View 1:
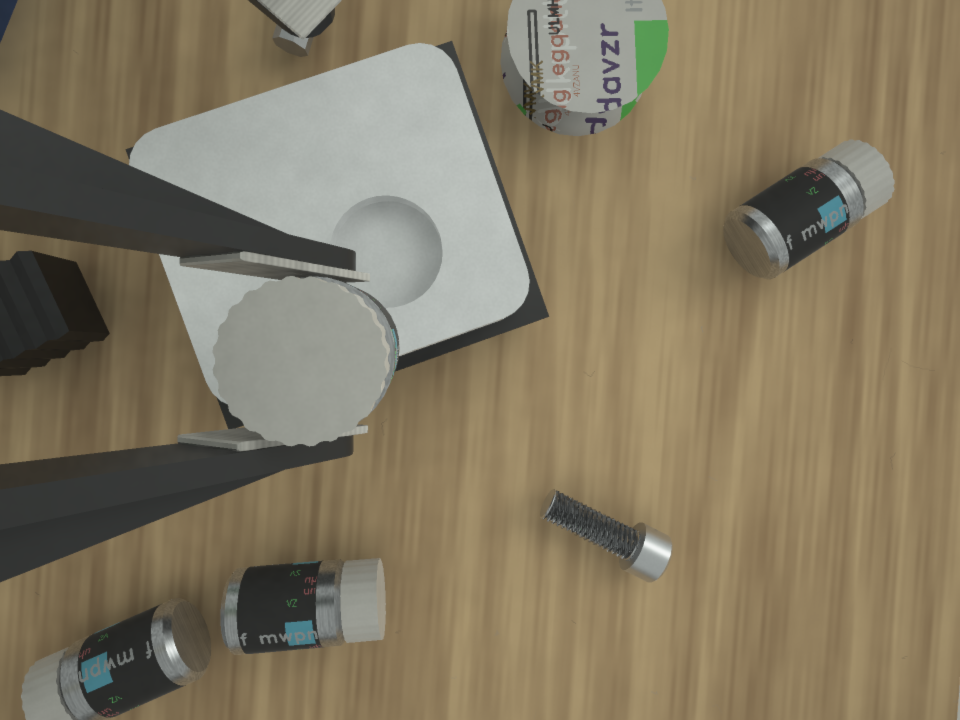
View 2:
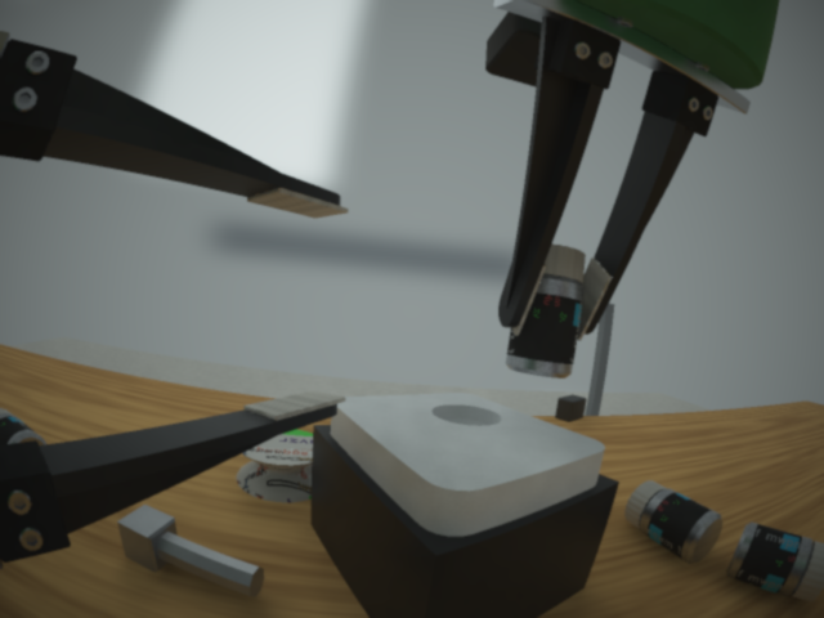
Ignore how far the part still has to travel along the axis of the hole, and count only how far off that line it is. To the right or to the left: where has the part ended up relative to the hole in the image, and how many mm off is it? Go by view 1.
To the left, 9 mm

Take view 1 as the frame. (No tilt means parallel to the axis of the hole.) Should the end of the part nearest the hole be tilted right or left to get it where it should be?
right

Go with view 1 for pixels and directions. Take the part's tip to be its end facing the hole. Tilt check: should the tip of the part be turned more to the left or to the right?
right

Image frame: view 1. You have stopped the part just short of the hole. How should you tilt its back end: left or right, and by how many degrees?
Left, 3°

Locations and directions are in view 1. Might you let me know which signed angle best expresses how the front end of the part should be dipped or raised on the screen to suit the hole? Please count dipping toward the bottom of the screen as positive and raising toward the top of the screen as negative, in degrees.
+4°

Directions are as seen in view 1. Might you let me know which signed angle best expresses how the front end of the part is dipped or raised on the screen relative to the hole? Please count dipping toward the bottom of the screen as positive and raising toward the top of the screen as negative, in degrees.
-4°

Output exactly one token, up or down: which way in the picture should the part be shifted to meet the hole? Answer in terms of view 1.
up
